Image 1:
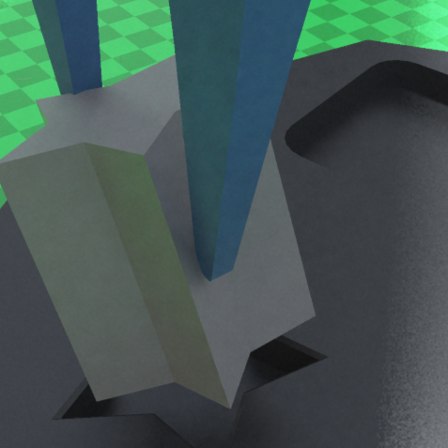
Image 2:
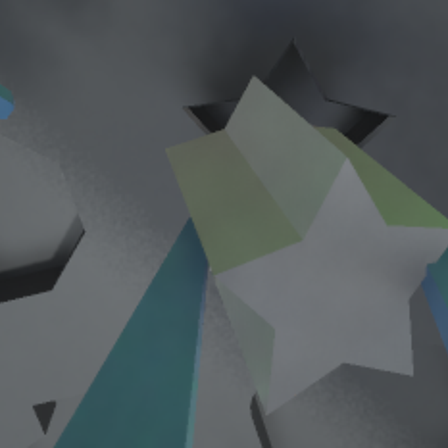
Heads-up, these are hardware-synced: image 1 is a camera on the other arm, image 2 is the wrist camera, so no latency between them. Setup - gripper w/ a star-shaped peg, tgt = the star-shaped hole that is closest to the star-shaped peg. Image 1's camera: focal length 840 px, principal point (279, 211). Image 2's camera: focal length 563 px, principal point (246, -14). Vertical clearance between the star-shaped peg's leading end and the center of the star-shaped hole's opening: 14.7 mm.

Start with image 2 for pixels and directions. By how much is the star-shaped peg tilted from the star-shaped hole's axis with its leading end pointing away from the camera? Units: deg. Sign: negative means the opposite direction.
4.1
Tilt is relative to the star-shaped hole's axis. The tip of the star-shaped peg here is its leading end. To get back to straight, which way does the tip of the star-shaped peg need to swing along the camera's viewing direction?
Toward the camera
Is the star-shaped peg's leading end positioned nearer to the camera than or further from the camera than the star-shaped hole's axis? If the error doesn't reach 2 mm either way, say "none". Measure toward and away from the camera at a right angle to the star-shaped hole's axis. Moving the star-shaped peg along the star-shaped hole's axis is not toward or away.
Nearer
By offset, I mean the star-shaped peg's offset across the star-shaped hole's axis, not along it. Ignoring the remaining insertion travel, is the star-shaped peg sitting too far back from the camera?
No.
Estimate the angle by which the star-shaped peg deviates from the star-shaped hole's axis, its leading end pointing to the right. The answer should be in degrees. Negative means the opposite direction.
-17.1
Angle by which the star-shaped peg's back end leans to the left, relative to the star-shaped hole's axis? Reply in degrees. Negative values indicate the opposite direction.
-17.1
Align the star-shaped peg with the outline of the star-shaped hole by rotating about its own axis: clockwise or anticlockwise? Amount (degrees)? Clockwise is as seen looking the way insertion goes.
Clockwise, 1.9°
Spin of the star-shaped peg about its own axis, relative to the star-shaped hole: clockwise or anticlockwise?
Anticlockwise
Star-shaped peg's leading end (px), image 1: (200, 337)
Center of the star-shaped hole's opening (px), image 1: (185, 353)
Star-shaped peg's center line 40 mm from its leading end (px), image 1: (137, 156)
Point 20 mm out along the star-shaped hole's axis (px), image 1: (181, 286)
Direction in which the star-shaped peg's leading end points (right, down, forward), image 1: [0.22, 0.85, 0.48]
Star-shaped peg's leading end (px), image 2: (253, 165)
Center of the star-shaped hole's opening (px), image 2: (287, 144)
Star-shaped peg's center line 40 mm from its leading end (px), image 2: (321, 258)
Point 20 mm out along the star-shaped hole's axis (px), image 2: (293, 185)
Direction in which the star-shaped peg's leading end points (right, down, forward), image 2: [-0.29, -0.11, 0.95]
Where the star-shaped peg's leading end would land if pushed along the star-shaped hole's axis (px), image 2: (253, 137)
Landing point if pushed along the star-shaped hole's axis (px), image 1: (202, 385)
